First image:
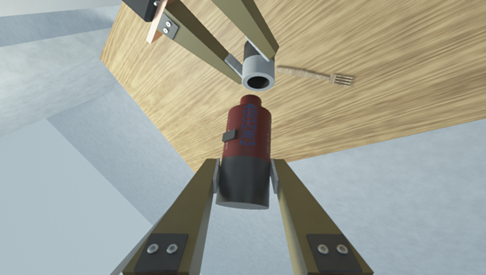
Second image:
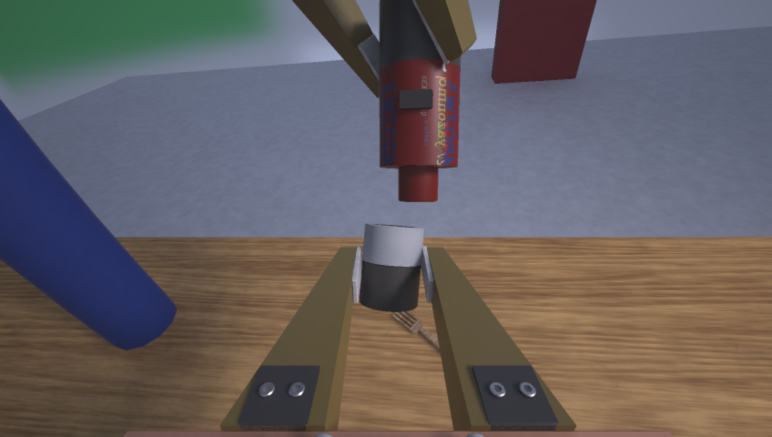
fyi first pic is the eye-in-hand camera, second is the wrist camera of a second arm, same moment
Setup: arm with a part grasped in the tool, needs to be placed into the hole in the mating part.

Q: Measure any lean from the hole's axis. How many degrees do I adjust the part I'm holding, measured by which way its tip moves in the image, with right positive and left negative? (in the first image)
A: -2°

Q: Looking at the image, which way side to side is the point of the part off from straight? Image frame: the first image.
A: Right

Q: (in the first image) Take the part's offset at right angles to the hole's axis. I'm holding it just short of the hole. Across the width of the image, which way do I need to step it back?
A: To the right.

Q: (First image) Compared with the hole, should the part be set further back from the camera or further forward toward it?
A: Further forward

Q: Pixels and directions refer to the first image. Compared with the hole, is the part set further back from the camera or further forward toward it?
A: Further back

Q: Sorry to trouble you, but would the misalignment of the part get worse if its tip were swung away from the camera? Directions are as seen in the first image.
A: Yes
